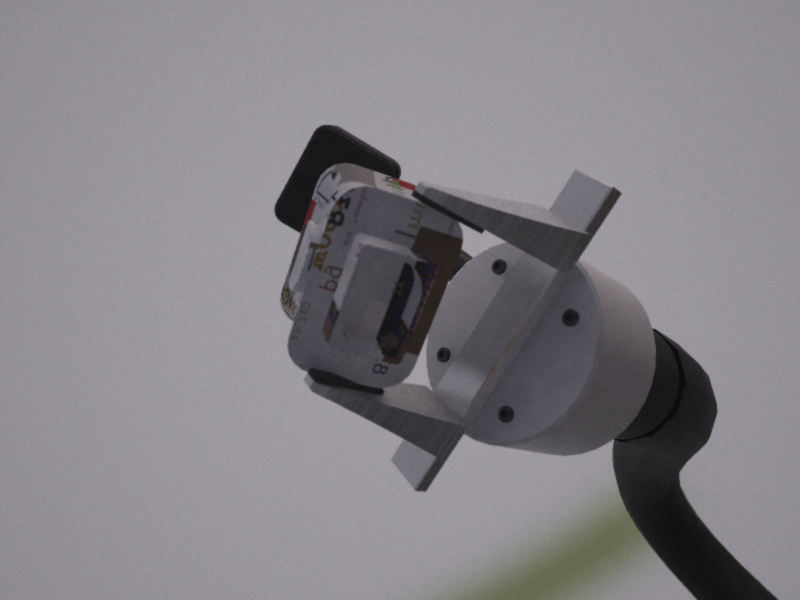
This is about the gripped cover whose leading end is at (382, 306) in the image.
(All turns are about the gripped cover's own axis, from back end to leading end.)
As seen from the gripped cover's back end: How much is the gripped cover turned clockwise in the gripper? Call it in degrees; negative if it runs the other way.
11
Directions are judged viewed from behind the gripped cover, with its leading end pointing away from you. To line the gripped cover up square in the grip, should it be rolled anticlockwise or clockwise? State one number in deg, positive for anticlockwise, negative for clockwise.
11
